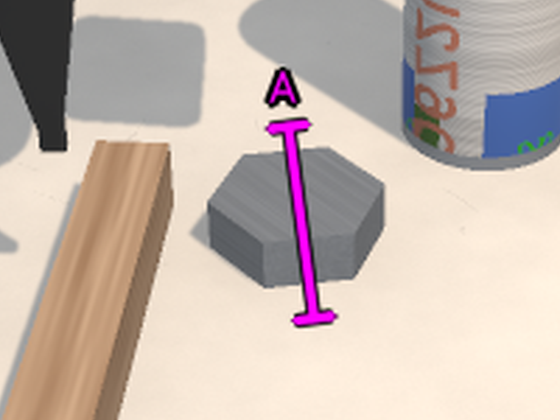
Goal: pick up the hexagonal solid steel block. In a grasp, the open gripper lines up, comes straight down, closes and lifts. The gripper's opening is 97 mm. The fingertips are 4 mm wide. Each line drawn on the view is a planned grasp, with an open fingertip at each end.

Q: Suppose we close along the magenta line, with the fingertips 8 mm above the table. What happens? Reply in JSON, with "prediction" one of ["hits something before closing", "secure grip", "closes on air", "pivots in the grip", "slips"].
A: {"prediction": "secure grip"}
